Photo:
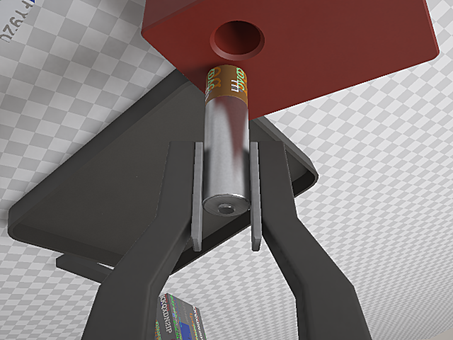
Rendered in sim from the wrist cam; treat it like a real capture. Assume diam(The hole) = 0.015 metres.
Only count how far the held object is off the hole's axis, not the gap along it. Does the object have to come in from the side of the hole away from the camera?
Yes
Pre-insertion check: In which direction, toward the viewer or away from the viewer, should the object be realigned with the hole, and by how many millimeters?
Toward the viewer, 15.9 mm
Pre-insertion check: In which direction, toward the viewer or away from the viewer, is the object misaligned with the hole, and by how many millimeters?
Away from the viewer, 15.9 mm
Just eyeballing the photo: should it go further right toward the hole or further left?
It should go further right.
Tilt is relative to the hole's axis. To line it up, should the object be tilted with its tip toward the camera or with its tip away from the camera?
Tilt it 5° with its tip toward the camera.
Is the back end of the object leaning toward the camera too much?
Yes
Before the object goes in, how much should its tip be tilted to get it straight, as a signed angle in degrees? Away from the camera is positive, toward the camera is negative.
-5°
